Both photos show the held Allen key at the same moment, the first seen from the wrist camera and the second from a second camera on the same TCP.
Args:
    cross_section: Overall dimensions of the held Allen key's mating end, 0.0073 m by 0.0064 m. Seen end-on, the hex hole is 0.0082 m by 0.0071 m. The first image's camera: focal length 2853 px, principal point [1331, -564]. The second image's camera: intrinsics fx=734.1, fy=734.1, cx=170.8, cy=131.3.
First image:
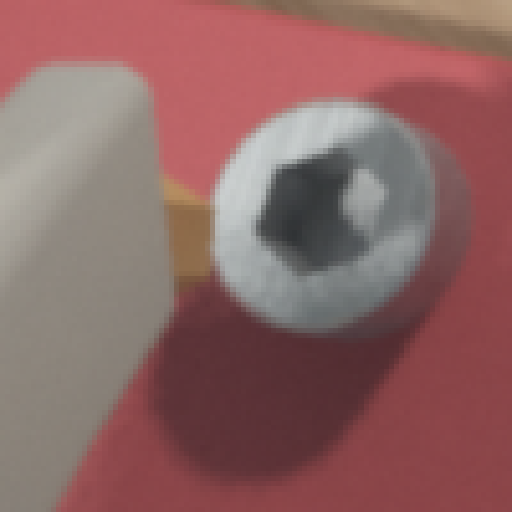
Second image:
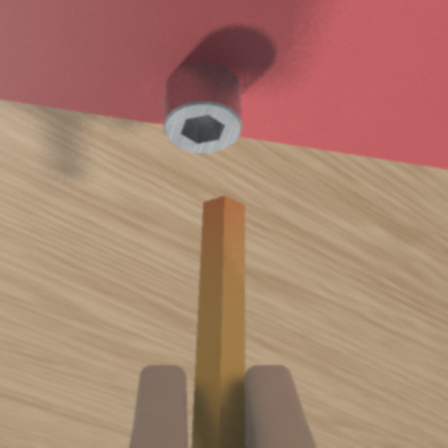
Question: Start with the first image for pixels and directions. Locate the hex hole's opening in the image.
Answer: [319, 212]
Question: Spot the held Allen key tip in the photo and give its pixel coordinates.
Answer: [156, 243]
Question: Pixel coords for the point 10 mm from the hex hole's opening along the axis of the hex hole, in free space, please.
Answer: [269, 194]
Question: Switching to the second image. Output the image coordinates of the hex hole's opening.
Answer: [202, 129]
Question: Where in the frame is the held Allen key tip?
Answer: [223, 208]
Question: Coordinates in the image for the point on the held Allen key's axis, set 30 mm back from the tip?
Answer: [219, 394]
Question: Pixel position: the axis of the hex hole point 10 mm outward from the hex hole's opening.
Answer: [203, 175]
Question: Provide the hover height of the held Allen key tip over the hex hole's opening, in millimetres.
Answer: 18.9 mm
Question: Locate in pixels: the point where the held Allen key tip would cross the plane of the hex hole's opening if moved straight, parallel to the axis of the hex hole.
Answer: [220, 116]
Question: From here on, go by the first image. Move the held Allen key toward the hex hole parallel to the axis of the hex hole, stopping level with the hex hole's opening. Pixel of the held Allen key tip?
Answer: [263, 271]
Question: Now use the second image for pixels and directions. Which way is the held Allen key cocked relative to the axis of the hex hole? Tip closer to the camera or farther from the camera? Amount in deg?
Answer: farther, 4°
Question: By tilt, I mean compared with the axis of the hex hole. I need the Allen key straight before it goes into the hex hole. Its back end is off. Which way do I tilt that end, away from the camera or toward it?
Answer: Away from the camera.
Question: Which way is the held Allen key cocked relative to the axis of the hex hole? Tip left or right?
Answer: right
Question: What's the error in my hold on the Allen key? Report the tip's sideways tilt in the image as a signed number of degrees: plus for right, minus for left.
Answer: 2°
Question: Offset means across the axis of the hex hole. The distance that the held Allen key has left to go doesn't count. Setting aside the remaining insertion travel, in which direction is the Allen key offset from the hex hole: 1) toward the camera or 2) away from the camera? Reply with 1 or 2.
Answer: 1
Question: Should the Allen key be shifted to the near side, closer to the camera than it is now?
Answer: No
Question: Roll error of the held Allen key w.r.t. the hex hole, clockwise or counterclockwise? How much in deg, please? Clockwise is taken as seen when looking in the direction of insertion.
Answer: counterclockwise, 12°
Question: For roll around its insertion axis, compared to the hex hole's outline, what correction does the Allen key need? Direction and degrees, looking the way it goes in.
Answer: Clockwise 12°
